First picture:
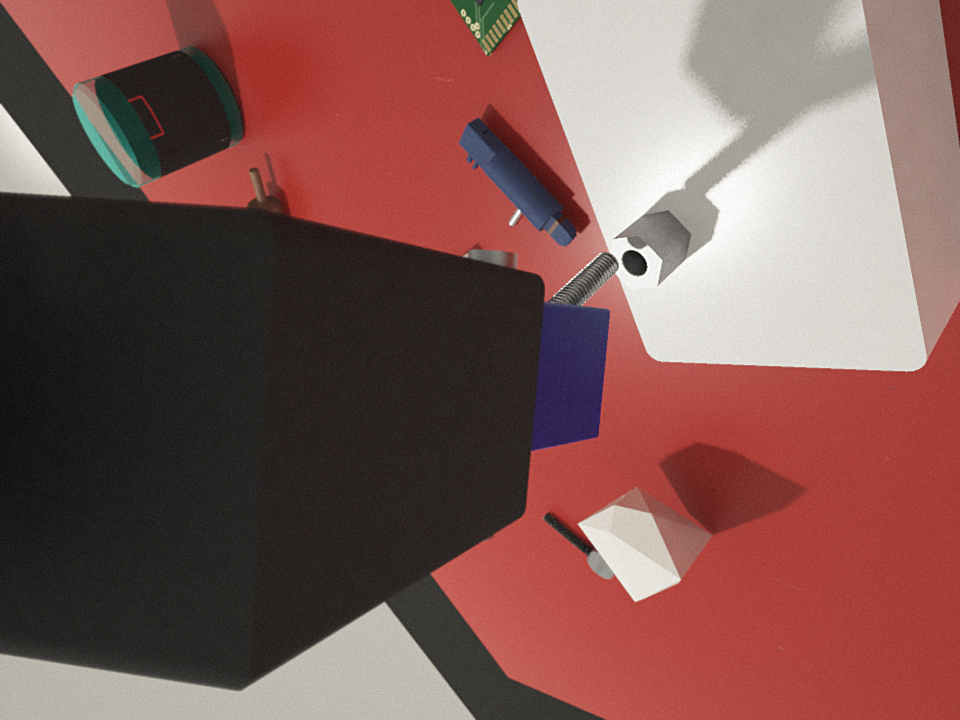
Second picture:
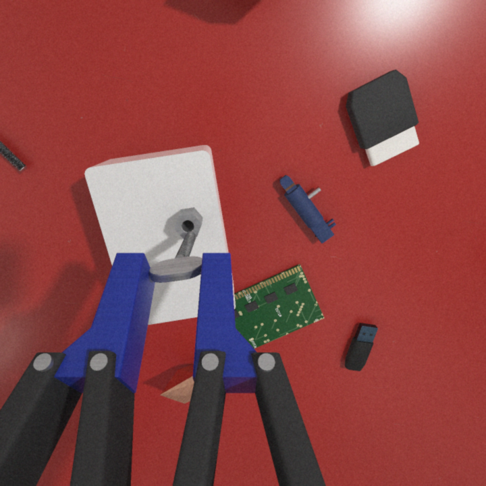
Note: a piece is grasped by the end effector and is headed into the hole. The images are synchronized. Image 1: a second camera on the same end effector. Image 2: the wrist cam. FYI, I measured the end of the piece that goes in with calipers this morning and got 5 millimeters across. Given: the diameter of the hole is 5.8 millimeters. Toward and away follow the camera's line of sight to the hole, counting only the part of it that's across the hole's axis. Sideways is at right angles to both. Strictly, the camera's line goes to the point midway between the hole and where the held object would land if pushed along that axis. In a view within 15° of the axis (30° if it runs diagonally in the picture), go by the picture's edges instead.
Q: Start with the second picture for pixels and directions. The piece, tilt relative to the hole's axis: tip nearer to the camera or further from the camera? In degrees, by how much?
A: Nearer, 1 degree
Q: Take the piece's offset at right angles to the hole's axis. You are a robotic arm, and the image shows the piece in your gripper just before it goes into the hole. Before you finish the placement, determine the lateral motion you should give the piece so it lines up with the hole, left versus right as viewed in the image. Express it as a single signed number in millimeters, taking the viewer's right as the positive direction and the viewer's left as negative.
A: -2.5 mm
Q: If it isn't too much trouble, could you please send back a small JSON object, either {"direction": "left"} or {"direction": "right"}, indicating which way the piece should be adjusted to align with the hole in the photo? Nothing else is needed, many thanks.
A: {"direction": "left"}
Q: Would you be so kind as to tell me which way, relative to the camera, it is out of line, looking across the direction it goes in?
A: Away from the camera
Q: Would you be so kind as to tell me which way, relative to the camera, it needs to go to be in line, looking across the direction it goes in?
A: Toward the camera
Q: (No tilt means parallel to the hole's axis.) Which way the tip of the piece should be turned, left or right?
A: It should be turned to the left.
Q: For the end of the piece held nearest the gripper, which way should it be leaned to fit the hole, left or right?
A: right
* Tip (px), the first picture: [608, 262]
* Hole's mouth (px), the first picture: [634, 263]
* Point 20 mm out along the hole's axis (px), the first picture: [576, 313]
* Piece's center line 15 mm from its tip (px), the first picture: [568, 300]
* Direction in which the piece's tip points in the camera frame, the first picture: [0.62, -0.55, 0.56]
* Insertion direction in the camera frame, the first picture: [0.66, -0.55, 0.51]
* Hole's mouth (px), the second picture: [187, 226]
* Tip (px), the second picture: [191, 236]
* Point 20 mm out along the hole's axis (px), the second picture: [183, 241]
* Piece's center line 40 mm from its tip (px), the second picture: [174, 274]
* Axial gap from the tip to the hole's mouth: 5.5 mm
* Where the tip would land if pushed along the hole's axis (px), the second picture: [191, 232]
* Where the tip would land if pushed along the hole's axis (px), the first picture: [623, 249]
